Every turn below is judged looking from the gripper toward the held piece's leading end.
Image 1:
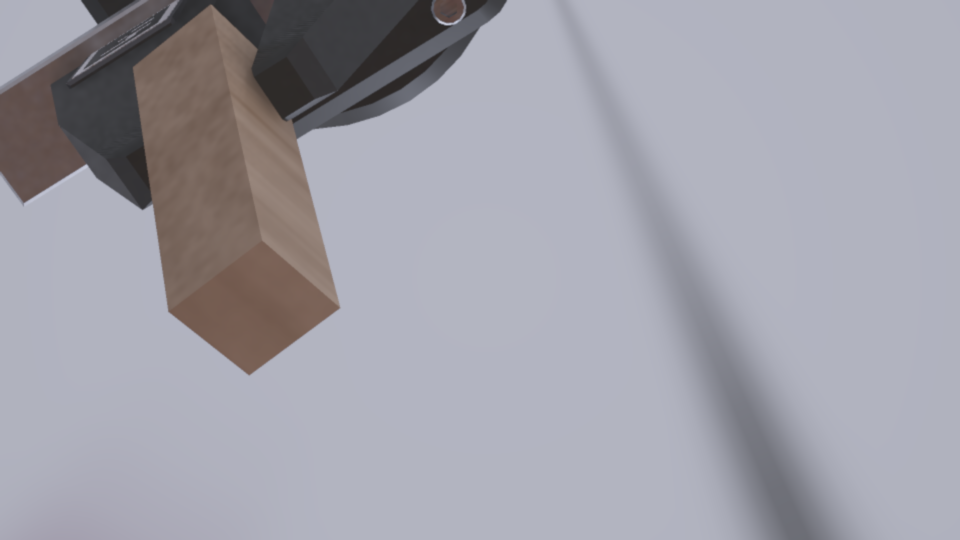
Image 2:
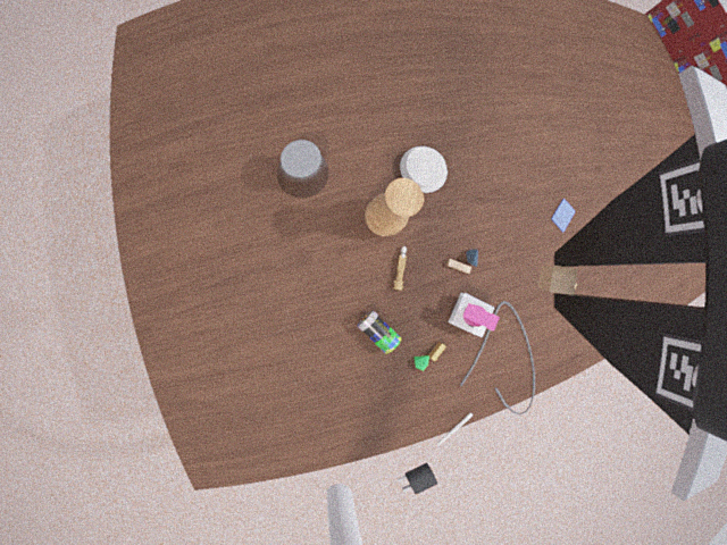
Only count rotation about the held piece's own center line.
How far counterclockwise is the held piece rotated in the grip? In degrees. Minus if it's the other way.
-7
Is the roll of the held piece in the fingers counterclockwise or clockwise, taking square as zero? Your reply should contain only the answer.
clockwise
